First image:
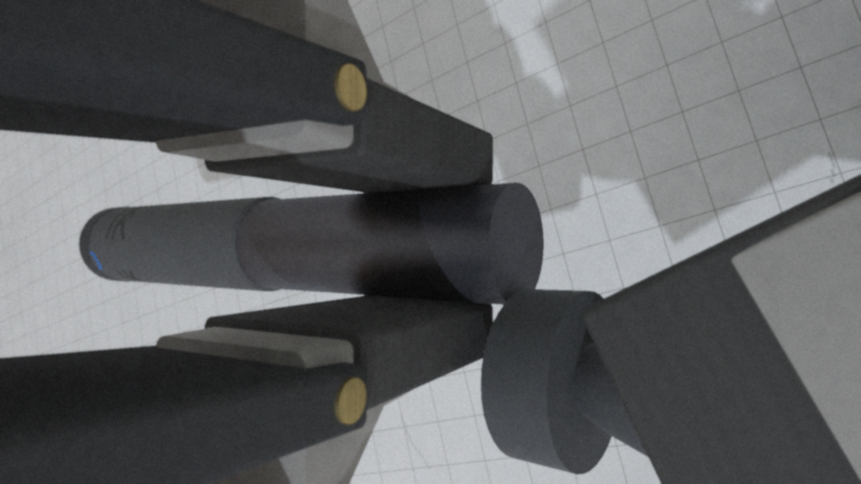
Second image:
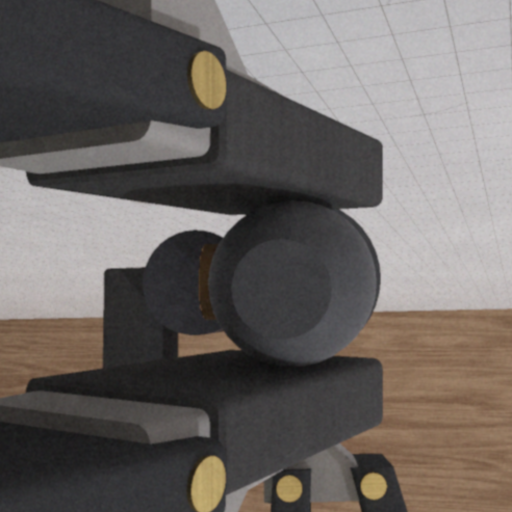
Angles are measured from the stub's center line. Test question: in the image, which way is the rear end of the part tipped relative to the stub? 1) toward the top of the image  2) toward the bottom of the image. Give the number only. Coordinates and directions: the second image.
2

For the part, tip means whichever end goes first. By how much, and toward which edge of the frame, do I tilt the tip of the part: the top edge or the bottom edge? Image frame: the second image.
5° toward the bottom edge

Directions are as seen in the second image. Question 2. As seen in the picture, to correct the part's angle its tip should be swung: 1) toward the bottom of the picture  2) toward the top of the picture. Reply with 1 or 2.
1

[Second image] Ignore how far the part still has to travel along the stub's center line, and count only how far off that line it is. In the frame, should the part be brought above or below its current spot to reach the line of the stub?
Below

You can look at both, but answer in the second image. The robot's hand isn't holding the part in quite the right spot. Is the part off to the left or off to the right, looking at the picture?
It's off to the right.
